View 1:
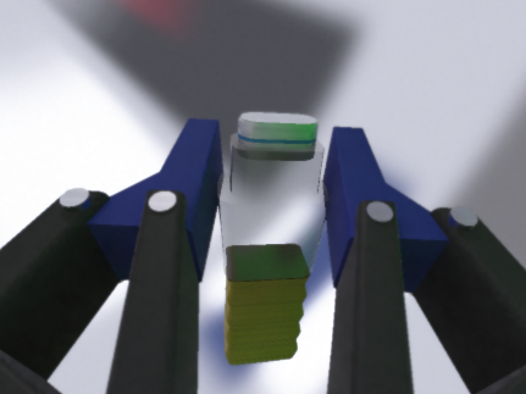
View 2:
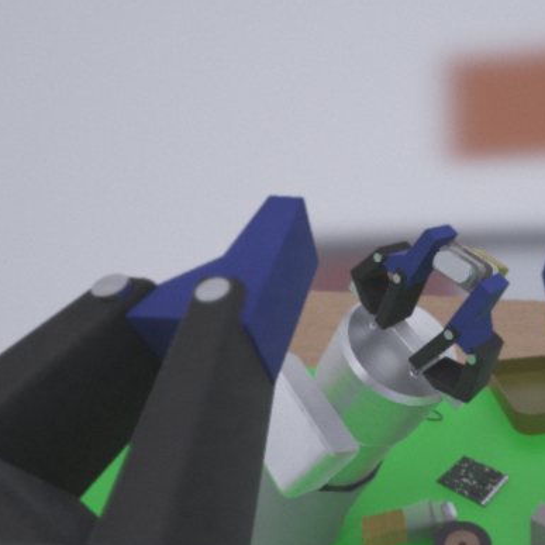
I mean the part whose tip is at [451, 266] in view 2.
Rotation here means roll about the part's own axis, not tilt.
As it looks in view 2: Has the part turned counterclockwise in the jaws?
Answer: yes
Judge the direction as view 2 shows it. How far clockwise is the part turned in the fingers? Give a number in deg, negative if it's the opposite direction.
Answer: -10
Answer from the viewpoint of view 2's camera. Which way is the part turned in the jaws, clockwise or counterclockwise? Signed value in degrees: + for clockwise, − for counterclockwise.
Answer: -10
